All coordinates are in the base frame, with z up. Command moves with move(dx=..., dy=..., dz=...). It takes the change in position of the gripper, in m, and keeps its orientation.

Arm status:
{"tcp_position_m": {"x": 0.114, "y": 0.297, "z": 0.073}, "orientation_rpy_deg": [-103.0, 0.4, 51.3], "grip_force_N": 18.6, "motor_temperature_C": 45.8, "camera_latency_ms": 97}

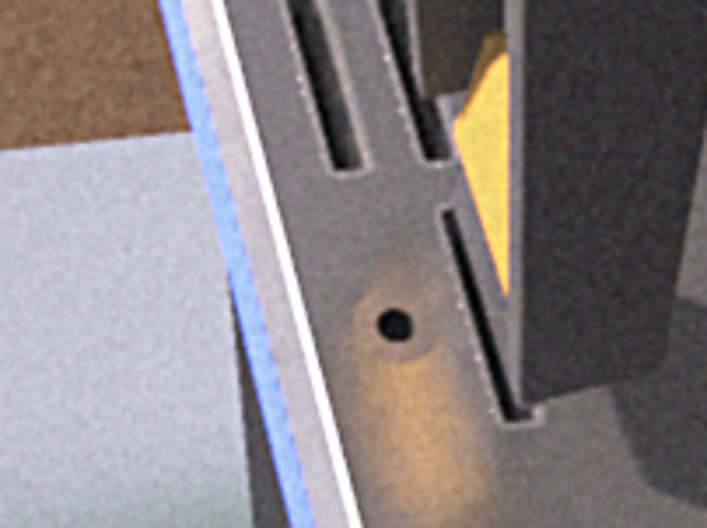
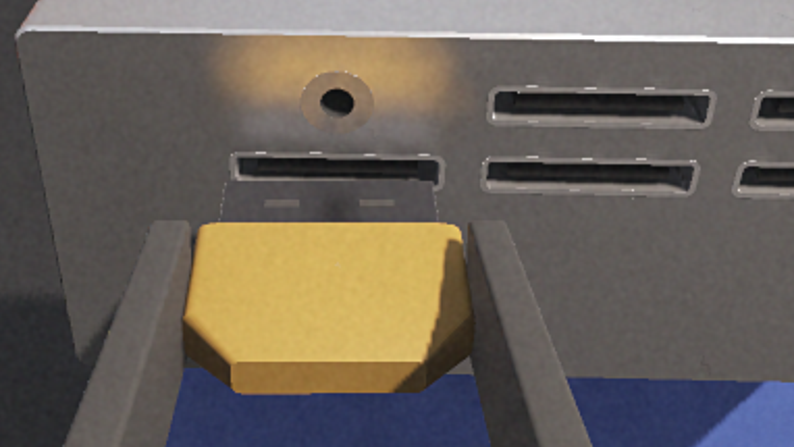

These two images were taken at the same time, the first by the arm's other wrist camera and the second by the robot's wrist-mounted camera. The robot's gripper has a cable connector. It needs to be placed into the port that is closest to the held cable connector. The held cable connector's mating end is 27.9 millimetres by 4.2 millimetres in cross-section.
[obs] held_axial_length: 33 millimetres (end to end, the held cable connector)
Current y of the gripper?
0.297 m
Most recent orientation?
[-103.0, 0.4, 51.3]
